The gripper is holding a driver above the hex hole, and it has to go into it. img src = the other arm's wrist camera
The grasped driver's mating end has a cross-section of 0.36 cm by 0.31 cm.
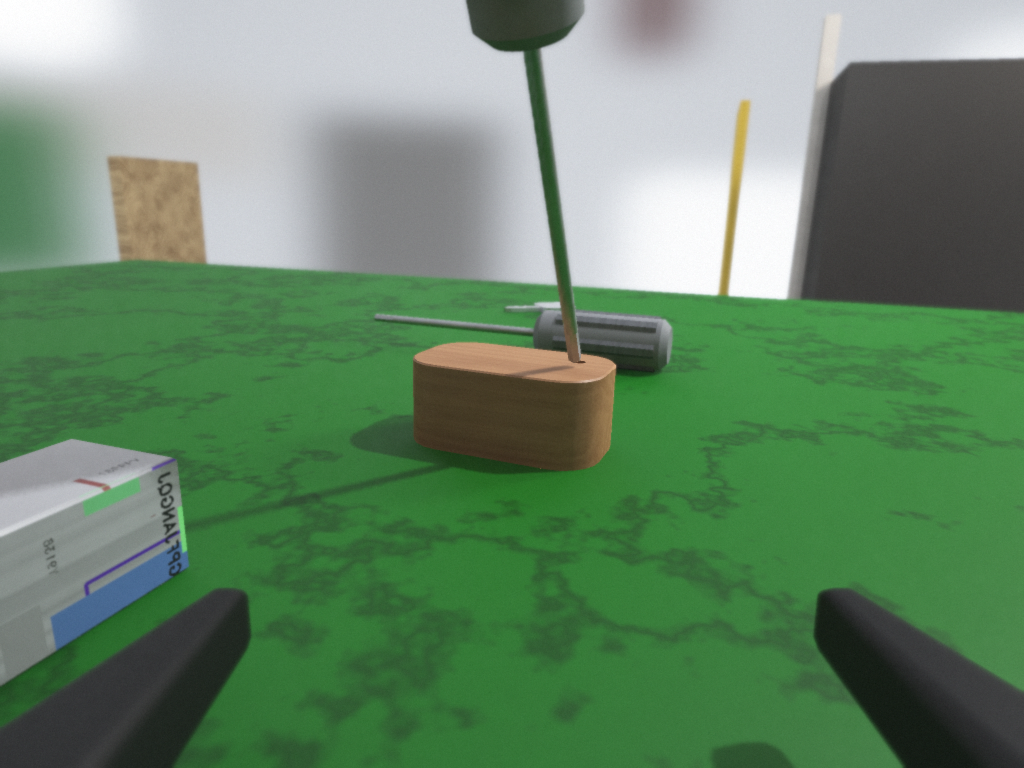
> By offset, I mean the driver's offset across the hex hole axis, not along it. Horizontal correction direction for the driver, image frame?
right
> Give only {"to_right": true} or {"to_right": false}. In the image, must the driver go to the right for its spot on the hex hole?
{"to_right": true}
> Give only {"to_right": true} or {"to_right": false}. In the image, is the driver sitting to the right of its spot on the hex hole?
{"to_right": false}
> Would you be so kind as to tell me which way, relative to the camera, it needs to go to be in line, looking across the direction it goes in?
Away from the camera
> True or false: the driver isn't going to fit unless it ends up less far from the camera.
False
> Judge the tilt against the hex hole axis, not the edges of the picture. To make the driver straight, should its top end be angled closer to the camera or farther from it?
It should be angled farther from the camera.
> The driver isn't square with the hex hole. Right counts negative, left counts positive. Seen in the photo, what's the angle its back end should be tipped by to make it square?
-7.9°
